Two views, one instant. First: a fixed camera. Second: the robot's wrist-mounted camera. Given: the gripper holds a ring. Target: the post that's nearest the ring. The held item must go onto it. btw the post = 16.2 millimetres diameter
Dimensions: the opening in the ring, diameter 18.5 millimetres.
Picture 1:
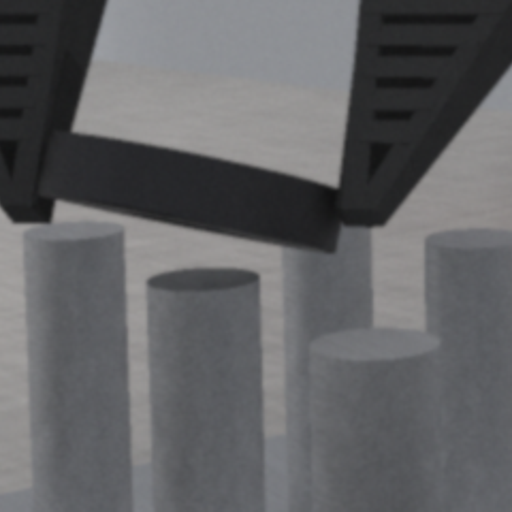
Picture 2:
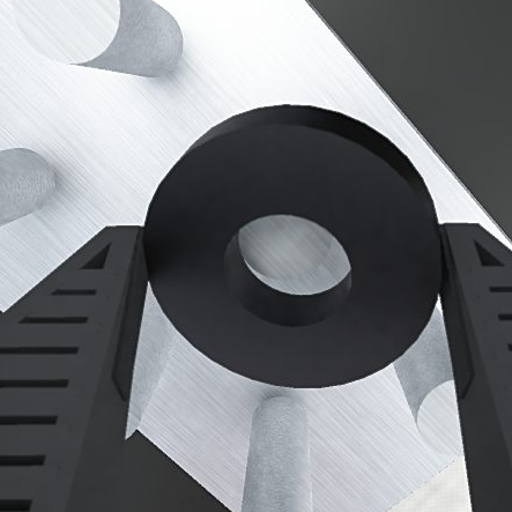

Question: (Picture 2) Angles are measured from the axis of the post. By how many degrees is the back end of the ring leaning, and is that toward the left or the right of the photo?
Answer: 10°, toward the left.
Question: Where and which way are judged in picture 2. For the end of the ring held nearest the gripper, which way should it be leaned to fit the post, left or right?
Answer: right
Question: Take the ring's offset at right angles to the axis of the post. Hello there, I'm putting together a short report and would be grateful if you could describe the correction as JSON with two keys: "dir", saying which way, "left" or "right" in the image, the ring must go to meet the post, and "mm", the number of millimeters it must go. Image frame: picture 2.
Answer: {"dir": "left", "mm": 2.0}
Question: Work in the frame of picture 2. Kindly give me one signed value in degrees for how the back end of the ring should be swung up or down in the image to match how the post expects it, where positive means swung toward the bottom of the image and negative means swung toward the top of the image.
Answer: -16°
